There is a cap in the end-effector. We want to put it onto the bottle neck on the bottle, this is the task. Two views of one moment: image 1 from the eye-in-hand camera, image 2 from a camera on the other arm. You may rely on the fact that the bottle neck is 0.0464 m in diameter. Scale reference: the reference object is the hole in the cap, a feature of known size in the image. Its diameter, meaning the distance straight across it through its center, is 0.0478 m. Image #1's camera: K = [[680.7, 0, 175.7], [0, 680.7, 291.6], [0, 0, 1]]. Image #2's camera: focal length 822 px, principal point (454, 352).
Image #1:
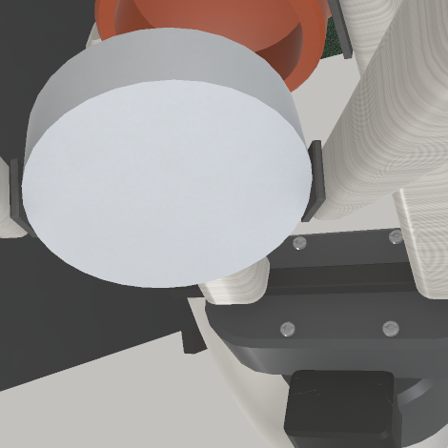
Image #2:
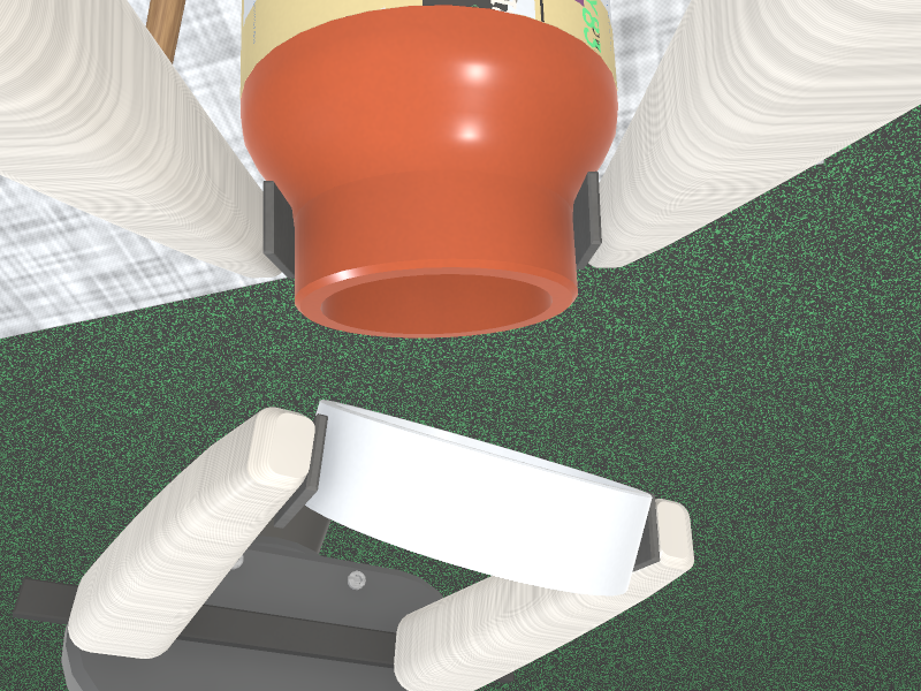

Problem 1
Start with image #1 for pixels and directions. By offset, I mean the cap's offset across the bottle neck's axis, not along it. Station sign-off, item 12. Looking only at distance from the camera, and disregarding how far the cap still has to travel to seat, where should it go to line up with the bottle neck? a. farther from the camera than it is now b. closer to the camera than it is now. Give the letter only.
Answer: b
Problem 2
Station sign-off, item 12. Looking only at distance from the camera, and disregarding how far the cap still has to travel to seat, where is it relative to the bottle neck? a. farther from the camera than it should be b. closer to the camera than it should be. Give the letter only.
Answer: a
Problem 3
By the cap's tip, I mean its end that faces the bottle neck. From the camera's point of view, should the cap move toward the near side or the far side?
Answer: Toward the near side.
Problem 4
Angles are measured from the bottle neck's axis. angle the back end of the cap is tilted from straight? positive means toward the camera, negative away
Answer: +16°
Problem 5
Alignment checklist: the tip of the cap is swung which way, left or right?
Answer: left
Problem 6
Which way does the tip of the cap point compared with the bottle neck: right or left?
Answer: Left
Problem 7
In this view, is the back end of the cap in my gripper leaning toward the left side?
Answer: No
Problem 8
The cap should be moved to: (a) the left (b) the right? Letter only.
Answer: b
